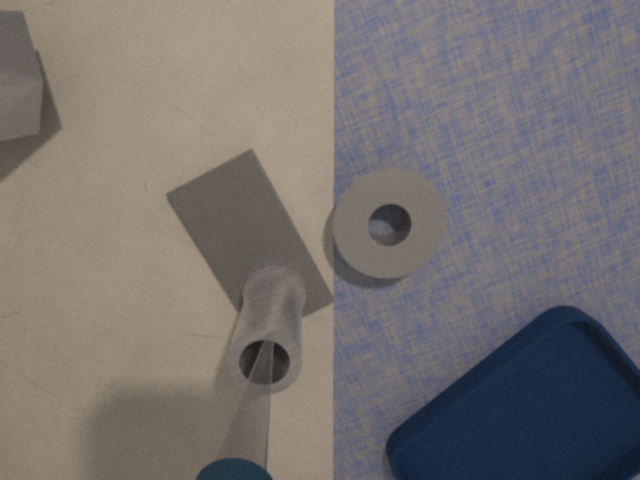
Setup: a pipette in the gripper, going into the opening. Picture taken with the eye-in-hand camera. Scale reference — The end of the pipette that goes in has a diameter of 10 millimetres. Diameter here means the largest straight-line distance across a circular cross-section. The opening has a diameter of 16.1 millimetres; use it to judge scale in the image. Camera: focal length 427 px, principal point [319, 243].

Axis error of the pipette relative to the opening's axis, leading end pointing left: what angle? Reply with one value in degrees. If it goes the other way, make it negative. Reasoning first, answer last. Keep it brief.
Leading end at [270, 335]
30 mm back along its center line: [255, 402]
If it were straight, that would be at [260, 401]
The difference has a component of 5.5 px left
At about 4.59 px/mm, that's 5.5 / 4.59 = 1.2 mm
Its back end leans asin(1.2 / 30) = 2° that way, so its leading end points right
So: -2

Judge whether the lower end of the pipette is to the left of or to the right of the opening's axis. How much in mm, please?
right, 0.5 mm

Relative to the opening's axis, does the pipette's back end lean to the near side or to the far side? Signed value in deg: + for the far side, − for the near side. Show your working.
Leading end at [270, 335]
30 mm back along its center line: [255, 402]
If it were straight, that would be at [260, 401]
The difference has a component of 0.9 px to the far side
At about 3.91 px/mm, that's 0.9 / 3.91 = 0.2 mm
Its back end leans asin(0.2 / 30) = 0° that way
So: 0

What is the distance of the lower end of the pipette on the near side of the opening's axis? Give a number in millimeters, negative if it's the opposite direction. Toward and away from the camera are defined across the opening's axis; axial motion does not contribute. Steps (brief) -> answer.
Leading end at [270, 335], opening at [264, 362]
Gap along the axis ≈ 9.3 mm
Pushed straight in, it lands at [272, 320]
Its miss has a component of 43.1 px to the near side
Scale that way ≈ 2.87 px/mm
Offset = 43.1 / 2.87 = 15.0 mm
So: +15.0

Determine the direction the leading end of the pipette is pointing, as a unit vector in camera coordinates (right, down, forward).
[0.00, -0.28, 0.96]

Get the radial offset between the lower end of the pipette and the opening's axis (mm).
15.0 mm
